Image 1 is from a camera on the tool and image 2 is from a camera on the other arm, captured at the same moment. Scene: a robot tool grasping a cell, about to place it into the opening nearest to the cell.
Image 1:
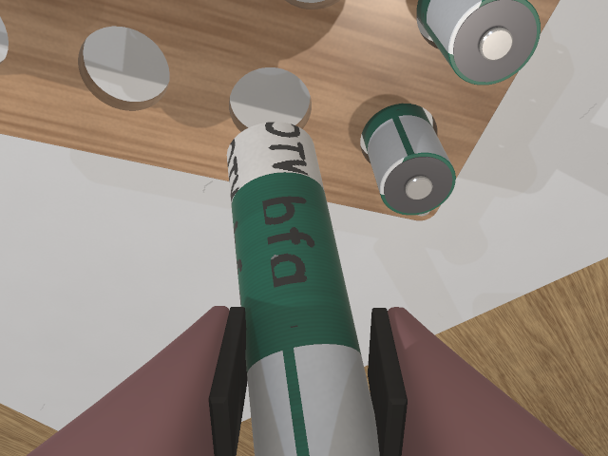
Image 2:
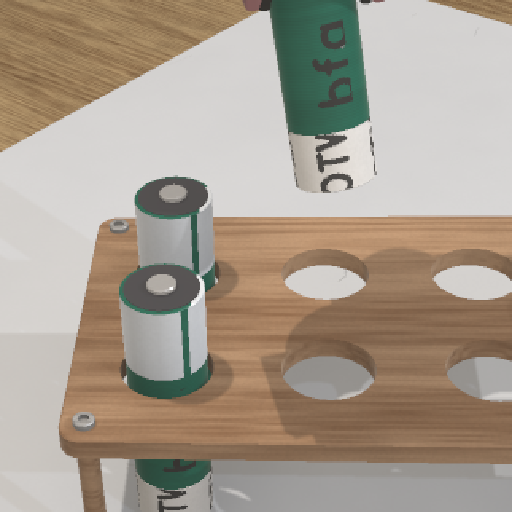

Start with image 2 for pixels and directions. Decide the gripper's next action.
Swing the cell's rear end 9 degrees right and 12 degrees to the near side, pivoting on its tip. Shift the cell 1.8 mm left and 3.7 mm to the far side. Then slide it straight in.
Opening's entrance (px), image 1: [270, 107]
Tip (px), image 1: [270, 153]
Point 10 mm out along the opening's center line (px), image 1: [271, 126]
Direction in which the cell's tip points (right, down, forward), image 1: [-0.15, -0.81, 0.57]
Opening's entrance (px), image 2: [325, 273]
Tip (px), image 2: [336, 179]
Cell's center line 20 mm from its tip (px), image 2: [324, 92]
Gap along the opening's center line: 28.6 mm
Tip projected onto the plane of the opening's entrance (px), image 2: [332, 282]
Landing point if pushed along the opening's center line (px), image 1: [268, 92]
